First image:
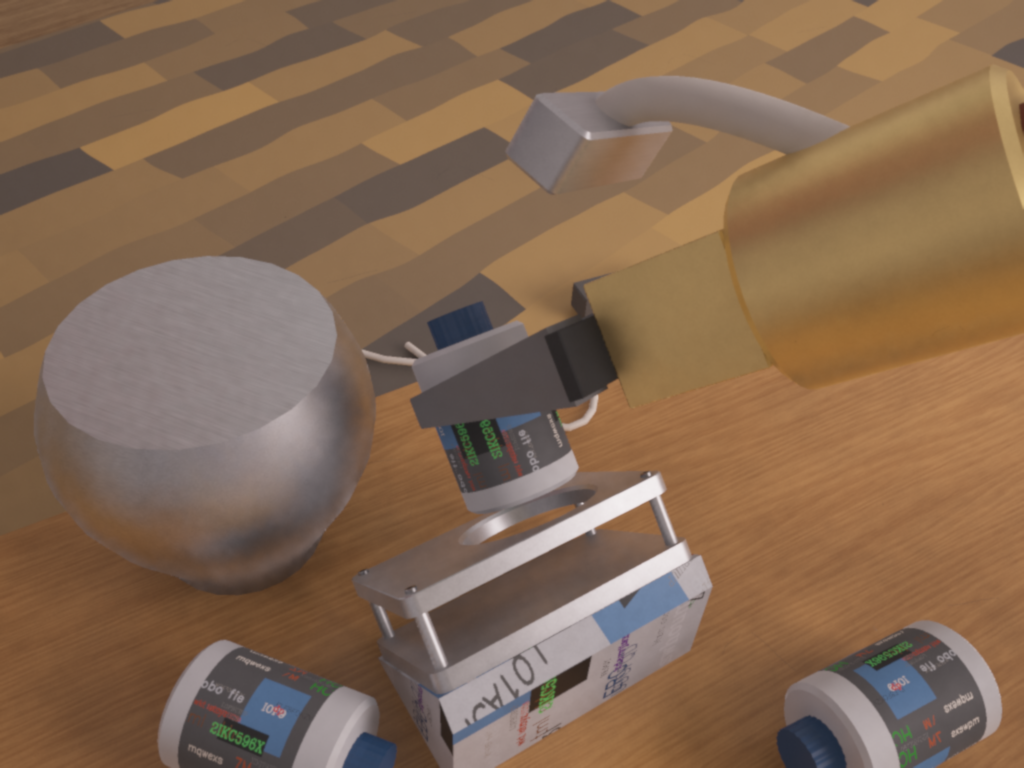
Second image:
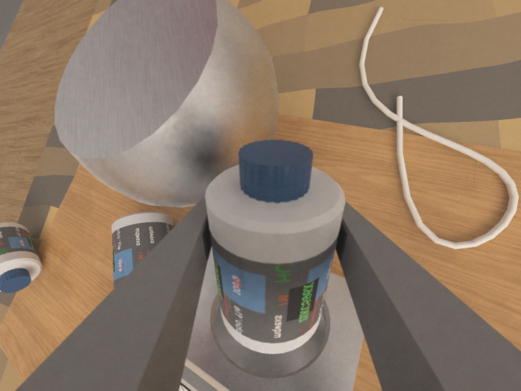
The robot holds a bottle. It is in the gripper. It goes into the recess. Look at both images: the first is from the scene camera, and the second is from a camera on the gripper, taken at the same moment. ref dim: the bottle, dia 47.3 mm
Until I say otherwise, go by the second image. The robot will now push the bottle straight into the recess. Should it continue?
Yes. It's lined up and straight, so guide it straight in.
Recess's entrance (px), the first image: [527, 513]
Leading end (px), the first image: [524, 492]
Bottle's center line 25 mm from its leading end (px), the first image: [502, 433]
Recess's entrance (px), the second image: [269, 309]
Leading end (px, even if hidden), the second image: [270, 303]
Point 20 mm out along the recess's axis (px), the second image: [270, 283]
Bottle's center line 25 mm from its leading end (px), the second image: [271, 266]
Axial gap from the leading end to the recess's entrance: 0.0088 m
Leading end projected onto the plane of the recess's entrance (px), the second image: [270, 314]
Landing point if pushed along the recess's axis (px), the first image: [532, 512]
